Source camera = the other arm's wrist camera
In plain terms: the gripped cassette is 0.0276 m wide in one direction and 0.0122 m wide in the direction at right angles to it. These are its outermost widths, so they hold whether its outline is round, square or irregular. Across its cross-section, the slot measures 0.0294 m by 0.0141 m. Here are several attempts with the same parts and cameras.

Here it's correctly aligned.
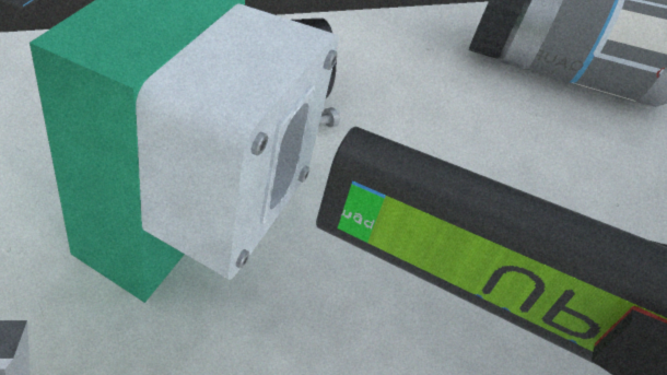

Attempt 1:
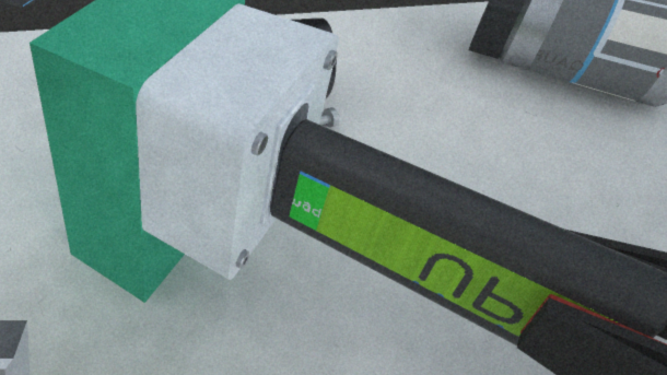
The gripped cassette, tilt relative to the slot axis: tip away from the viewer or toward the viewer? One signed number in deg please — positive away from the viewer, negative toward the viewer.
0

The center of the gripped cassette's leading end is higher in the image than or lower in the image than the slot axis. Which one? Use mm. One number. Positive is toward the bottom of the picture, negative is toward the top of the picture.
2

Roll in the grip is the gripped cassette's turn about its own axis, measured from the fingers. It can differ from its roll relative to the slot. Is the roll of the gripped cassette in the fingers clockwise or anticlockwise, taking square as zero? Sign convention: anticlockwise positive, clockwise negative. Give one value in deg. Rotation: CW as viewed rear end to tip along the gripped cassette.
0

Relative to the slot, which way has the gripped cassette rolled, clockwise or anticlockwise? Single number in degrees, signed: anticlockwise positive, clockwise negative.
0

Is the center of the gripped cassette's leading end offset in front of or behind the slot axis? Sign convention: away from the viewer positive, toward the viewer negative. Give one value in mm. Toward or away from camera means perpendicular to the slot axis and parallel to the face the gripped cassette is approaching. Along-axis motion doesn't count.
1

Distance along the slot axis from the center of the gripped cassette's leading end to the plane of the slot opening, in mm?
0 mm

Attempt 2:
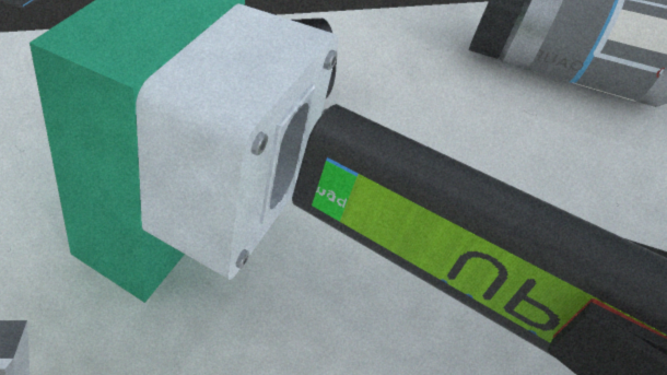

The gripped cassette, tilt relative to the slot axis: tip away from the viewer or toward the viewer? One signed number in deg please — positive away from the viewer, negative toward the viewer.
2

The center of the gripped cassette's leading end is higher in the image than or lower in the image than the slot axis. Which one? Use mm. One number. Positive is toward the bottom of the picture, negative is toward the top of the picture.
-3

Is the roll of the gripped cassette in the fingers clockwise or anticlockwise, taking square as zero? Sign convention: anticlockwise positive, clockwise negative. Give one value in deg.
0

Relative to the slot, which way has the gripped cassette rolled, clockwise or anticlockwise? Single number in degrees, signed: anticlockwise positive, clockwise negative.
0

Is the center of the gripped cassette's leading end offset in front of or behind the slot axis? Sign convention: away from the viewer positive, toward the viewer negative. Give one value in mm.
-3

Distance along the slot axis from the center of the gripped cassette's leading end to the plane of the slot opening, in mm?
5 mm

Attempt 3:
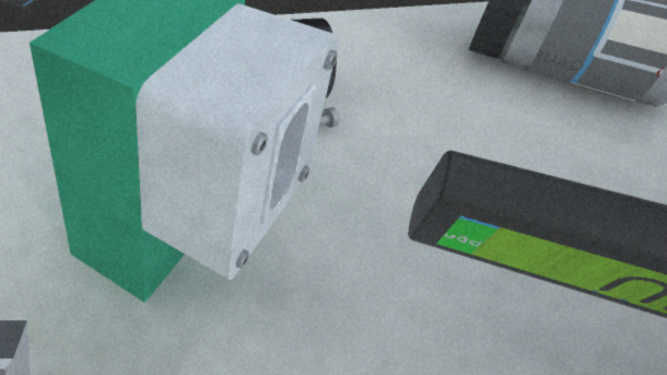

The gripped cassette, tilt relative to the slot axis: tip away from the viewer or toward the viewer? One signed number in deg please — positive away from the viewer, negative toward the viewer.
-10

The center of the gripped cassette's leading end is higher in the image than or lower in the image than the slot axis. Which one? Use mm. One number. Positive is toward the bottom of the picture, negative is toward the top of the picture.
-4

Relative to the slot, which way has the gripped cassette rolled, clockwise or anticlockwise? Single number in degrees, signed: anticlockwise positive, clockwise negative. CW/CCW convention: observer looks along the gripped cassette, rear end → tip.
18

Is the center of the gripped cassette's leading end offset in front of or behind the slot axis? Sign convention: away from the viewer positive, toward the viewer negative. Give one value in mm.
2

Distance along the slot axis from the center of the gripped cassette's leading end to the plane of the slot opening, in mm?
29 mm

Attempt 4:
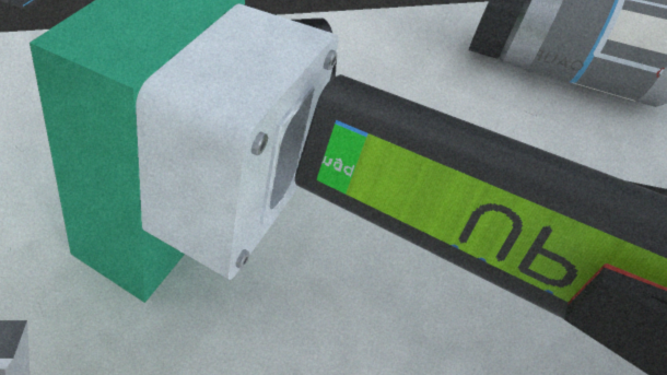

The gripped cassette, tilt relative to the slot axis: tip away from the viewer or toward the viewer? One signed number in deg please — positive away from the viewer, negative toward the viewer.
3

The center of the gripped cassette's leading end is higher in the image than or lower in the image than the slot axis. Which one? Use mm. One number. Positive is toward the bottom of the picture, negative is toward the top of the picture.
-8

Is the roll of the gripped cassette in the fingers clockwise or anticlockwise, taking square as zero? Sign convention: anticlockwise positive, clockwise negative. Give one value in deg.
-16

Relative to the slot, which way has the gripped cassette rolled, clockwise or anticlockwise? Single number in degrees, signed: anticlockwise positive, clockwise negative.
-13

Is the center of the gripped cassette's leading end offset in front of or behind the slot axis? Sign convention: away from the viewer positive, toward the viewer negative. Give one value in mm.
-3

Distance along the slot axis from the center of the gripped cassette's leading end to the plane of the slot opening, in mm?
4 mm
